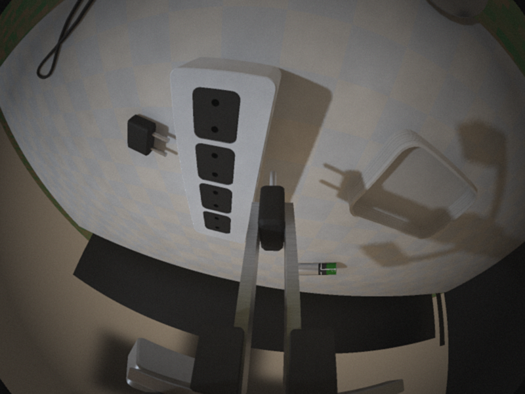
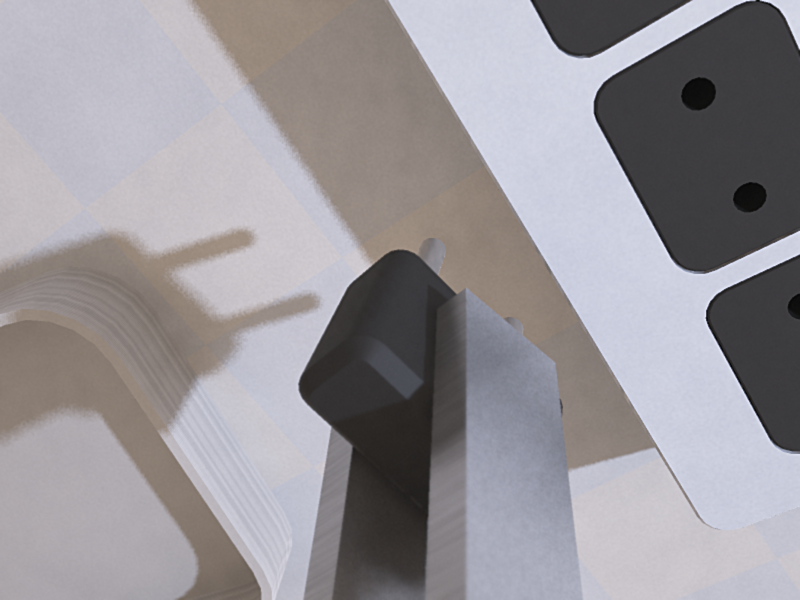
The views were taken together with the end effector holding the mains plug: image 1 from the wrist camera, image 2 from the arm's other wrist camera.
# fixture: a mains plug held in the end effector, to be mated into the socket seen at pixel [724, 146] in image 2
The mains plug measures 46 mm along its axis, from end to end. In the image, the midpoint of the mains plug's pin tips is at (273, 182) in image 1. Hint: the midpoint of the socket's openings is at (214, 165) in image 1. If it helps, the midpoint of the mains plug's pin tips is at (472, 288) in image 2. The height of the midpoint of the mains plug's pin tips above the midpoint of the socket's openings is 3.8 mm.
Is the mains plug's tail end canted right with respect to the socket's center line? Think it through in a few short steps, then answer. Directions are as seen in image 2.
Tip at (472, 288)
30 mm back along its center line: (444, 391)
If it were straight, that would be at (463, 383)
The difference has a component of 21.4 px left
At about 7.16 px/mm, that's 21.4 / 7.16 = 3.0 mm
Its tail end leans asin(3.0 / 30) = 6° that way, so its tip points right
So: no
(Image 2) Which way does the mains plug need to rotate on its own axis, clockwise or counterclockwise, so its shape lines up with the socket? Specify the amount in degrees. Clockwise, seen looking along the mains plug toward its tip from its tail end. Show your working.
Across its tip, its midline runs from (424, 239) to (518, 334)
Matched to the socket, that would run from (436, 232) to (506, 341)
So it's rolled about 12° counterclockwise
So: 12° clockwise
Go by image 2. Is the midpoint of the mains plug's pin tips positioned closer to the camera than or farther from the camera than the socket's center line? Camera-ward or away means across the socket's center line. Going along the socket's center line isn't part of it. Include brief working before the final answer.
Image 2: tip at (472, 288), socket at (724, 146)
Image 1: tip at (273, 182), socket at (214, 165)
Let g be the gap along the axis, d the offset away from image 2's camera, and s the offset to the right in image 2
s ≈ -43.2 mm
In image 2 it looks -4.6 mm out along the axis: 0.36 g + 0.85 d + 0.38 s = -4.6
In image 1 it looks -8.2 mm out along the axis: 0.72 g - 0.69 d + 0.06 s = -8.2
Solving: g = 3.9 mm, d = 12.2 mm
So: farther
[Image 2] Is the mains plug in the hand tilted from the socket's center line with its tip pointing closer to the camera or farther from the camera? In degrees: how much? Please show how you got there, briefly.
Tip at (472, 288)
30 mm back along its center line: (444, 391)
If it were straight, that would be at (463, 383)
The difference has a component of 5.0 px farther from the camera
At about 6.36 px/mm, that's 5.0 / 6.36 = 0.8 mm
Its tail end leans asin(0.8 / 30) = 2° that way, so its tip points closer to the camera
So: 2° closer
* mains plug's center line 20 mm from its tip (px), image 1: (272, 204)
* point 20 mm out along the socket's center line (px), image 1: (205, 184)
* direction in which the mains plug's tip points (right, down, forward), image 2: [0.20, -0.49, 0.85]
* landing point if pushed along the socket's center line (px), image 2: (473, 278)
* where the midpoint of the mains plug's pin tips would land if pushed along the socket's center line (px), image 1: (274, 178)
